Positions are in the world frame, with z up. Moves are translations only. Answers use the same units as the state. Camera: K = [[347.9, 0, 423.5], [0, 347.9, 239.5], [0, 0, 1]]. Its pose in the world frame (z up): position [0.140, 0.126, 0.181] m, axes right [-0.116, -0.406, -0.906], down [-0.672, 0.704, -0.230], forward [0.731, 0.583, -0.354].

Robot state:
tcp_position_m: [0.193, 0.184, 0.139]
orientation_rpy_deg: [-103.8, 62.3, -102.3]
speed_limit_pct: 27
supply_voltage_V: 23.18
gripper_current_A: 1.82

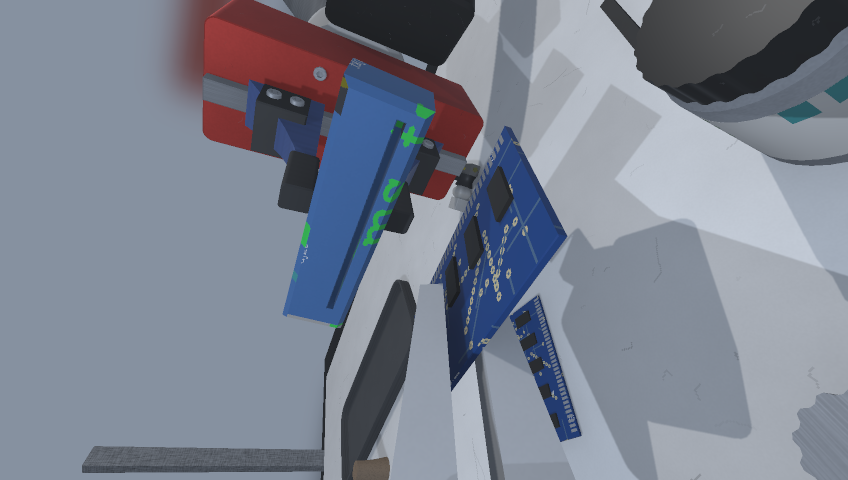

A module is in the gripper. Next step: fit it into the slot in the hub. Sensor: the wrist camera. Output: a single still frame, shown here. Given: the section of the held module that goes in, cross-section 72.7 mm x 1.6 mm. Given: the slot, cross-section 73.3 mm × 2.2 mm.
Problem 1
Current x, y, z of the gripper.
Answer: [0.193, 0.184, 0.139]

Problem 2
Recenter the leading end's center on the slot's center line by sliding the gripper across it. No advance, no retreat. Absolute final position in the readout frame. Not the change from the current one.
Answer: [0.196, 0.194, 0.165]
